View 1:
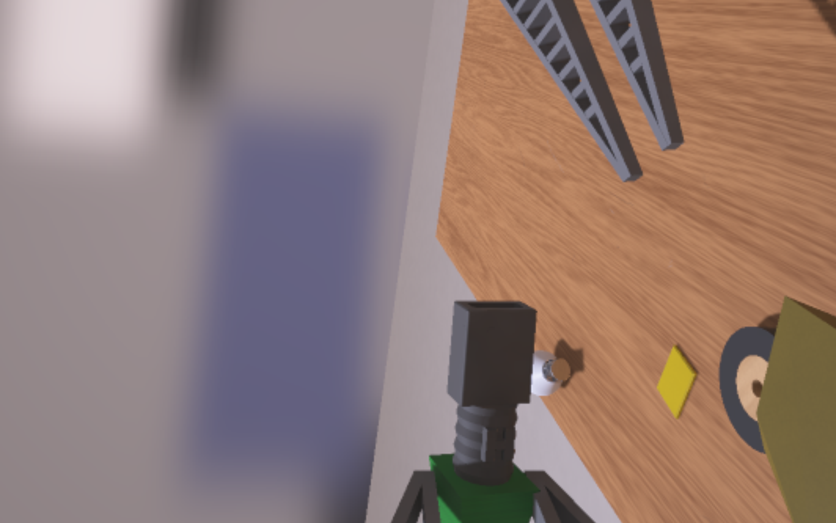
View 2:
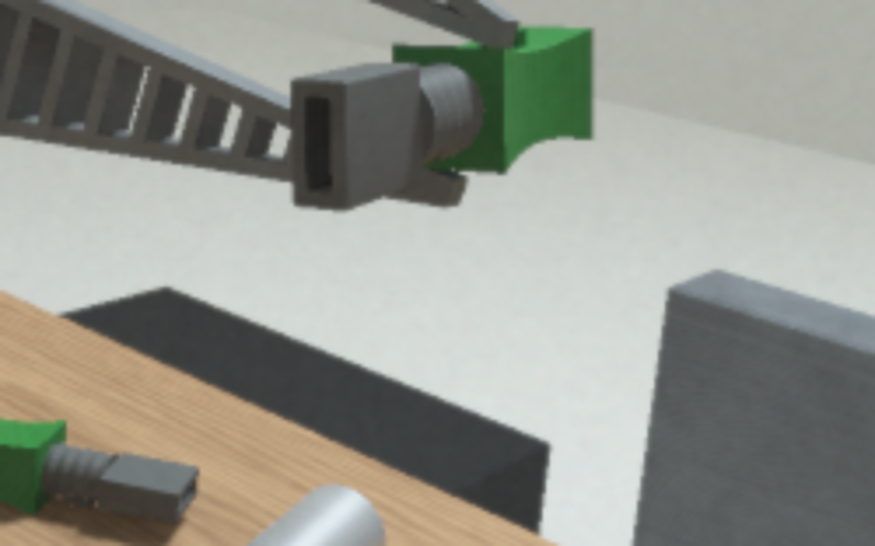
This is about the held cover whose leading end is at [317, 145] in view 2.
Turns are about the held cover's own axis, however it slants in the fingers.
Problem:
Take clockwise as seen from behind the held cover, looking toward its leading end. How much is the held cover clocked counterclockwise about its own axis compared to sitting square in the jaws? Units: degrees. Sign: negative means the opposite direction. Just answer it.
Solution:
-18
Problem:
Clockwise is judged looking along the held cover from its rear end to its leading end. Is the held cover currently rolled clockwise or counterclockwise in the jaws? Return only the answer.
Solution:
Clockwise
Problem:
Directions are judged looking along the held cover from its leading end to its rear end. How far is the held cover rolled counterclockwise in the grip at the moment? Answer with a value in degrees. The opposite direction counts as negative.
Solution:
18
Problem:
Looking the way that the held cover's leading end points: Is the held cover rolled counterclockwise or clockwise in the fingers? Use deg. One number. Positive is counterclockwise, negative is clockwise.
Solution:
-18
